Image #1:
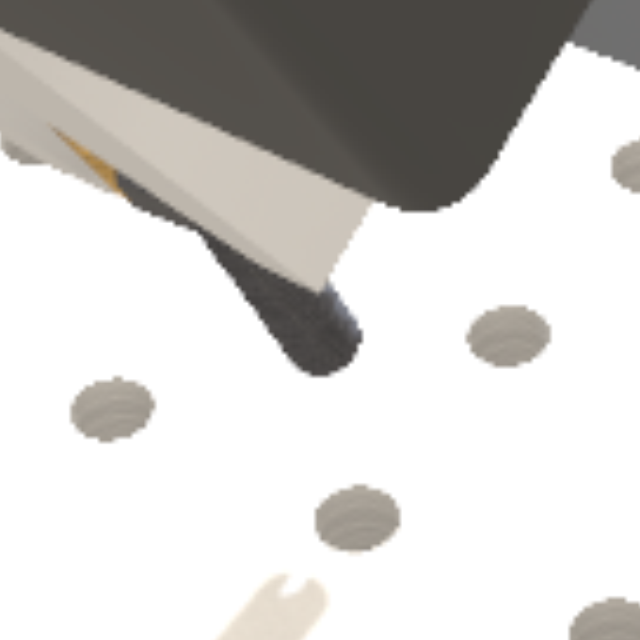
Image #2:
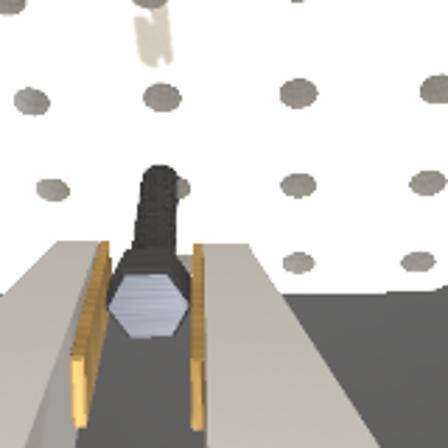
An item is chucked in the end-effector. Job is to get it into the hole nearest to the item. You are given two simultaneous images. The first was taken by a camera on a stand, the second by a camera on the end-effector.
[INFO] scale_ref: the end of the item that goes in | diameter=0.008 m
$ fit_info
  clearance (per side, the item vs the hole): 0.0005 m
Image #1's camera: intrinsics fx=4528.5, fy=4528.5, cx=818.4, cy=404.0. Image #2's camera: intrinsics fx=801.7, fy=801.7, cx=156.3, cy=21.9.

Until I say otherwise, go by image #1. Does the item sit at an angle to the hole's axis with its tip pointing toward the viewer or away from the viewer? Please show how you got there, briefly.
Tip at (325, 343)
10 mm back along its center line: (293, 296)
If it were straight, that would be at (315, 274)
The difference has a component of 15.6 px toward the viewer
At about 7.46 px/mm, that's 15.6 / 7.46 = 2.1 mm
Its tail end leans asin(2.1 / 10) = 12° that way, so its tip points away from the viewer
Answer: away

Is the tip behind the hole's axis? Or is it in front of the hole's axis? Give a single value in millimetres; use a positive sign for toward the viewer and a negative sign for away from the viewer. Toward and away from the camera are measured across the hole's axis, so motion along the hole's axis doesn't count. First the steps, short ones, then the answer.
Image #1: tip at (325, 343), hole at (356, 518)
Image #2: tip at (160, 180), hole at (162, 98)
Let g be the gap along the axis, d the offset away from image #1's camera, and s the offset to the right in image #1
s ≈ -0.5 mm
In image #1 it looks 17.6 mm out along the axis: 0.65 g + 0.76 d = 17.6
In image #2 it looks 1.3 mm across the axis (right is positive): 0.77 d - 0.64 s = 1.3
Solving: g = 25.6 mm, d = 1.3 mm
Answer: -1.3

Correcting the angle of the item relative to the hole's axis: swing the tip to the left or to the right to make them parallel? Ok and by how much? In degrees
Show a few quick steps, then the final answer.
Tip at (325, 343)
10 mm back along its center line: (293, 296)
If it were straight, that would be at (315, 274)
The difference has a component of 25.4 px to the left
At about 10.36 px/mm, that's 25.4 / 10.36 = 2.5 mm
Its tail end leans asin(2.5 / 10) = 14° that way, so its tip points to the right
Answer: left, 14 deg
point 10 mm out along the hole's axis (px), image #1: (347, 454)
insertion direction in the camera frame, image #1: [0.02, 0.66, 0.75]
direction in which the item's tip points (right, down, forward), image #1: [0.22, 0.44, 0.87]
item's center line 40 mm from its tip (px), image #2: (149, 296)
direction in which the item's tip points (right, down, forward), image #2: [0.05, -0.27, 0.96]
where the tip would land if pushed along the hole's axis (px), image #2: (167, 100)
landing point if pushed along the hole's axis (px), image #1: (350, 510)
